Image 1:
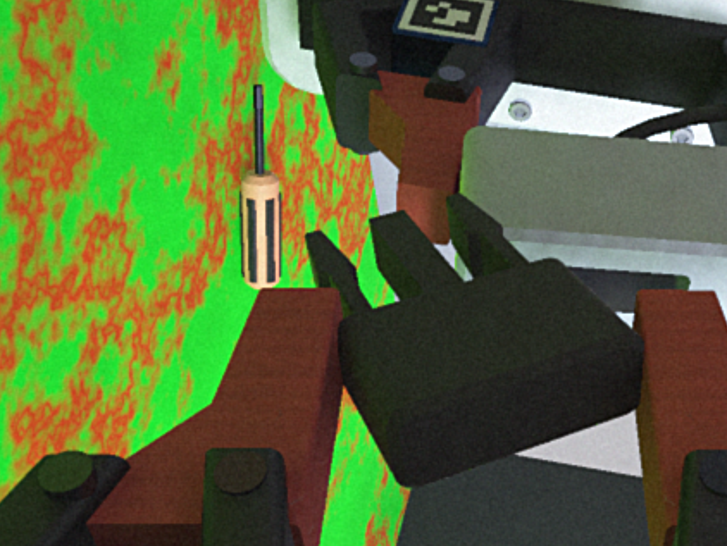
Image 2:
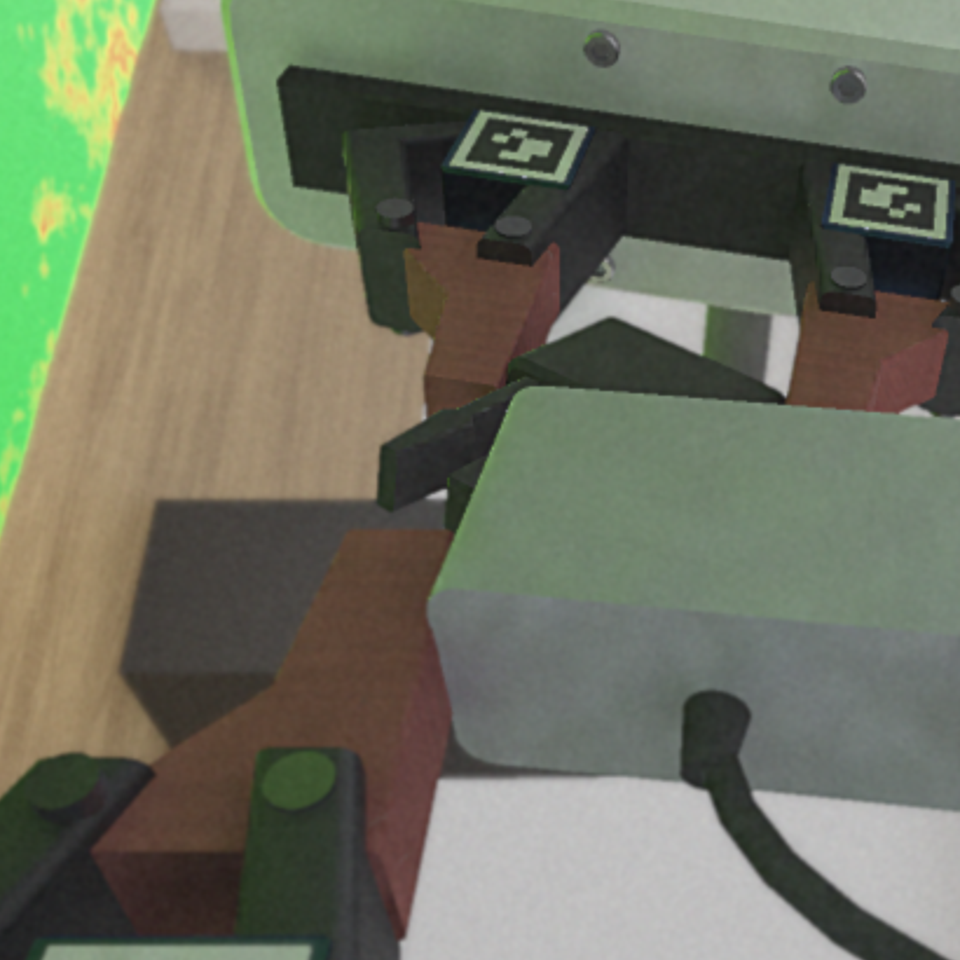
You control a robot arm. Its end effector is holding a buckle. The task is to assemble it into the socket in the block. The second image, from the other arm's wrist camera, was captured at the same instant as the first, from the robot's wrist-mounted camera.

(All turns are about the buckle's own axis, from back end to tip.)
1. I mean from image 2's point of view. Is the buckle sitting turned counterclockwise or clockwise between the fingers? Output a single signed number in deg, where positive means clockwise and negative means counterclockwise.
5

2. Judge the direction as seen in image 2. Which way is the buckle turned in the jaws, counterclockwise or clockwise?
Clockwise

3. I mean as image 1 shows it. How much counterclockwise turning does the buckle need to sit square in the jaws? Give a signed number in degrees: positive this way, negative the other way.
-5

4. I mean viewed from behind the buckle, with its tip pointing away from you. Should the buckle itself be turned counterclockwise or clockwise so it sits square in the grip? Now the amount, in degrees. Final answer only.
Clockwise, 5°
